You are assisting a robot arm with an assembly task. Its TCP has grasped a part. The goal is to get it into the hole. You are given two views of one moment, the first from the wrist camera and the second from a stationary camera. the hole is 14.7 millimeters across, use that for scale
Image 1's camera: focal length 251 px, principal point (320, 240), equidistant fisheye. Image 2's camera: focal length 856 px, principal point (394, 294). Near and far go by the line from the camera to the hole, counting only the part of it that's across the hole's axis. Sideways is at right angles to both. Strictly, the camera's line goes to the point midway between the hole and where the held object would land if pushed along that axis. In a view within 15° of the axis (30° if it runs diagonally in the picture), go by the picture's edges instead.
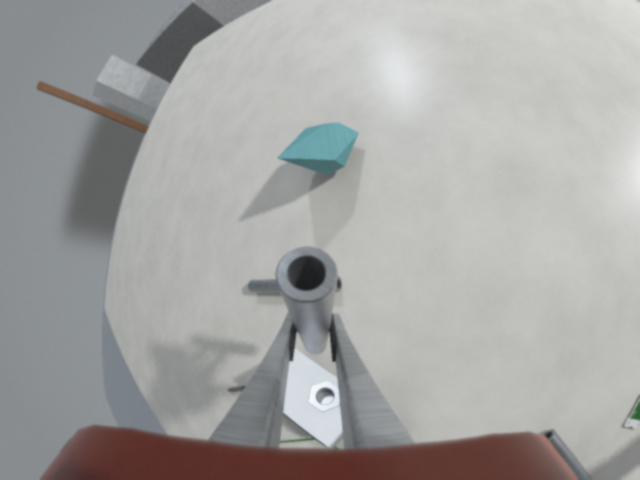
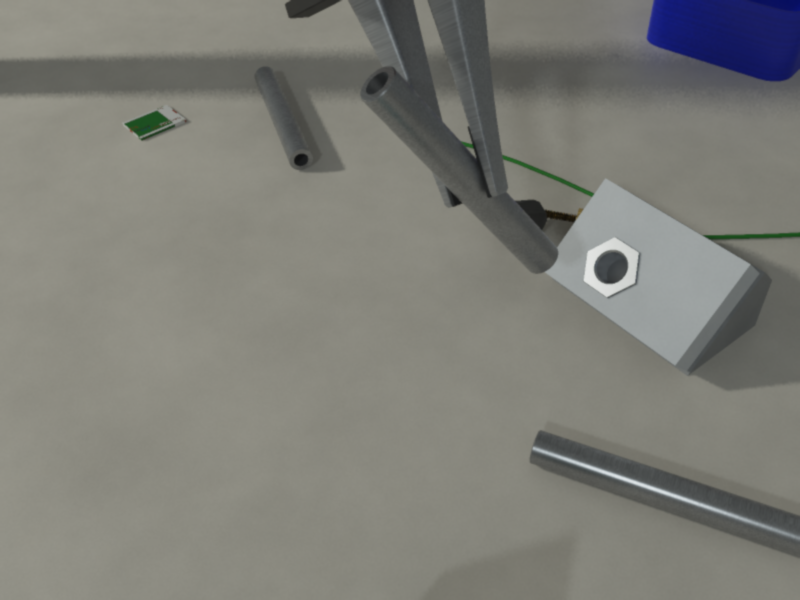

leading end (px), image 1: (315, 343)
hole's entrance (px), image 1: (324, 395)
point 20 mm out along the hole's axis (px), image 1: (322, 389)
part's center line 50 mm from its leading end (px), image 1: (313, 326)
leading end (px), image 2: (542, 258)
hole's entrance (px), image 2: (610, 266)
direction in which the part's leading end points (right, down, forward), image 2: [0.60, 0.49, 0.63]
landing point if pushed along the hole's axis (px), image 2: (611, 297)
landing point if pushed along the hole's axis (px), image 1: (324, 380)
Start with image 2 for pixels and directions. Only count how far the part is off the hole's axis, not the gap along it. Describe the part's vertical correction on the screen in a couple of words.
Move it up
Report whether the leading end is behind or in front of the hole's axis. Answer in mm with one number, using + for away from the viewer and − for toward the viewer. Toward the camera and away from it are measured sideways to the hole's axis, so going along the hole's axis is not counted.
-8.6
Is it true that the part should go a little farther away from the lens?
Yes
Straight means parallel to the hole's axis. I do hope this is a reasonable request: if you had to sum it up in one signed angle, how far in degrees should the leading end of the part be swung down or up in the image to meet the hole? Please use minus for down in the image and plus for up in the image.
+11°
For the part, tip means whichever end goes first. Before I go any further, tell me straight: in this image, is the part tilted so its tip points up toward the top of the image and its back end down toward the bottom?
No
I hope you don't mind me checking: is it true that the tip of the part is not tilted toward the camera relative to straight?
No
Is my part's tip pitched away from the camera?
No.
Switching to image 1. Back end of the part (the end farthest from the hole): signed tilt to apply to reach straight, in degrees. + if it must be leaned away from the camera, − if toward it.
19°
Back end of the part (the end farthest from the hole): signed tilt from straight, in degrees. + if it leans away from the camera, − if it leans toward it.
-19°
